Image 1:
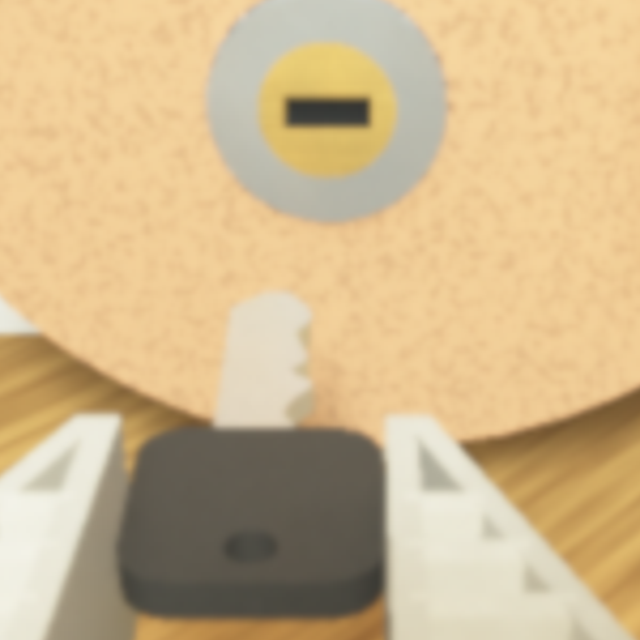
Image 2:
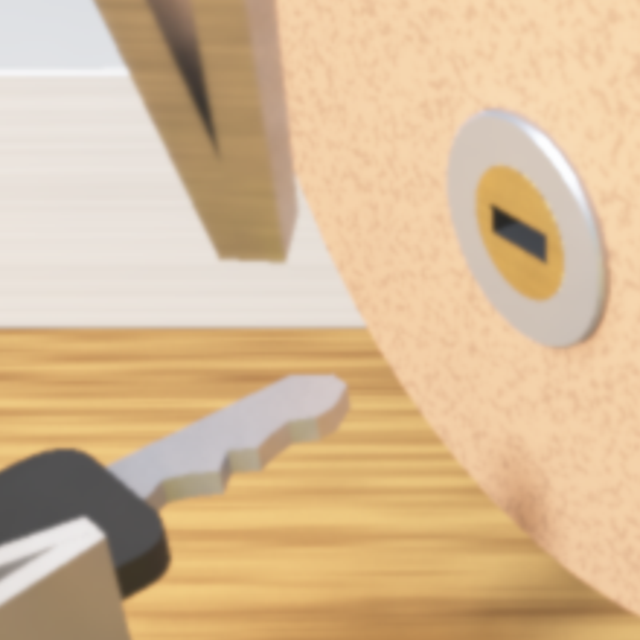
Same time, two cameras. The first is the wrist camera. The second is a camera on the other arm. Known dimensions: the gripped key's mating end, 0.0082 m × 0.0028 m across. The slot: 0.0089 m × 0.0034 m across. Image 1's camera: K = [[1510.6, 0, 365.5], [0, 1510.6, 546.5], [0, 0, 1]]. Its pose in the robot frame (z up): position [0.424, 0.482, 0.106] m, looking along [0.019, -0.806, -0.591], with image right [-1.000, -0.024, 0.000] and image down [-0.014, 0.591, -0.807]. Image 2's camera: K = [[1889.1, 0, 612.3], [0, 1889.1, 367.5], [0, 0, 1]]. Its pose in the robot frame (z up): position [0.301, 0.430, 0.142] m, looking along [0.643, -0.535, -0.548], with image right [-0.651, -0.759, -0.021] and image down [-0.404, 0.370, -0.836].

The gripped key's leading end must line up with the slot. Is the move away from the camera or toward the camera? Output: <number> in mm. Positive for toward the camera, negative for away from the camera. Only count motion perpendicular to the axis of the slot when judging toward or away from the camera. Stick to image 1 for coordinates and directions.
12.3
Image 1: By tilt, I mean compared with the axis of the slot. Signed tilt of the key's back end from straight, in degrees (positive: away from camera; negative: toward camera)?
+2°
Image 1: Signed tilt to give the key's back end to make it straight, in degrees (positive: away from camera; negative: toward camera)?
-2°
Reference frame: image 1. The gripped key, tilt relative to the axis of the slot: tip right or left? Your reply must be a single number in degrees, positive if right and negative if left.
-2
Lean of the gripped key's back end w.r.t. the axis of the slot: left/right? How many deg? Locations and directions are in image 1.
2° right
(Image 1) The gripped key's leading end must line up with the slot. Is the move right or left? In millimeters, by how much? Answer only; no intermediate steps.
2.2 mm right
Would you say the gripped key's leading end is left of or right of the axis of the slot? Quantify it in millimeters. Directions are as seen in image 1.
2.2 mm left
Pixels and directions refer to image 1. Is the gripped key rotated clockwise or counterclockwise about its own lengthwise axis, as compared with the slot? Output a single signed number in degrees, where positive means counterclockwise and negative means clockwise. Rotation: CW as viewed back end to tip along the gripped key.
0
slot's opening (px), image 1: [326, 111]
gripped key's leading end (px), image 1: [276, 305]
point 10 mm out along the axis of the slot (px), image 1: [322, 148]
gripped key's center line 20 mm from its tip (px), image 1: [265, 420]
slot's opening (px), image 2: [519, 233]
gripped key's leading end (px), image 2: [341, 391]
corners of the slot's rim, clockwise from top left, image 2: [490, 202], [546, 234], [548, 265], [492, 232]
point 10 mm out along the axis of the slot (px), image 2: [437, 268]
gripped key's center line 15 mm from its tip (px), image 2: [210, 457]
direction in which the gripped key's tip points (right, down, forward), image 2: [0.74, -0.41, 0.53]
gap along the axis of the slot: 19.6 mm
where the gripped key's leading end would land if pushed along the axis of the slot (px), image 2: [500, 319]
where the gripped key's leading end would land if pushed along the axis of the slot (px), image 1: [289, 220]
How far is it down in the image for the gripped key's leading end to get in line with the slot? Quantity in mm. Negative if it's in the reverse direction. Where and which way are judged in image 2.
-7.2
